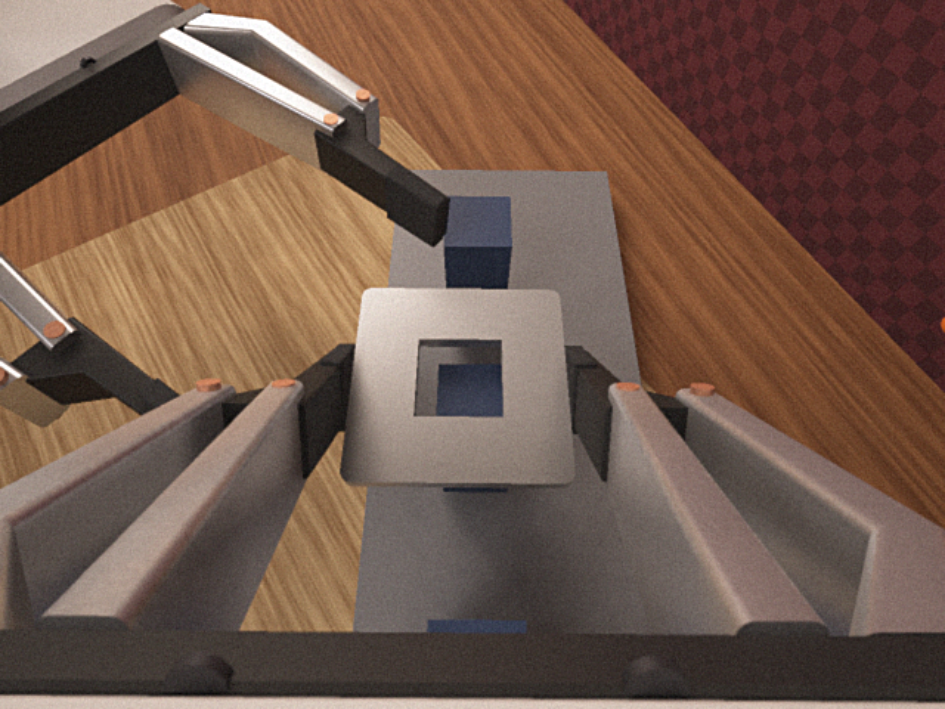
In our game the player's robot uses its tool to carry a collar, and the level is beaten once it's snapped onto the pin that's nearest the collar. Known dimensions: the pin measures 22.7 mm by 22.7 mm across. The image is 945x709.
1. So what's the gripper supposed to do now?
Shift the collar 5 mm to the right and 3 mm nearer to the camera. Then guide it straight on.
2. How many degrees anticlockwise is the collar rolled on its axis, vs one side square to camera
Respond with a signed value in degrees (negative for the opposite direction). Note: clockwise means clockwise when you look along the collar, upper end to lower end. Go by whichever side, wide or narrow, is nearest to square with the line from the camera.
-3
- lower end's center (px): (459, 383)
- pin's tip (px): (477, 399)
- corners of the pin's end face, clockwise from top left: (438, 363), (516, 364), (519, 438), (435, 438)
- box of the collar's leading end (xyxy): [341, 296, 573, 488]
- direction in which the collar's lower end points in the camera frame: [-0.01, 0.49, 0.87]
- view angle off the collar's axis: 26°
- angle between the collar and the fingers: 43°
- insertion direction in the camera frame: [-0.01, 0.49, 0.87]
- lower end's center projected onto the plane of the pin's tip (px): (460, 390)
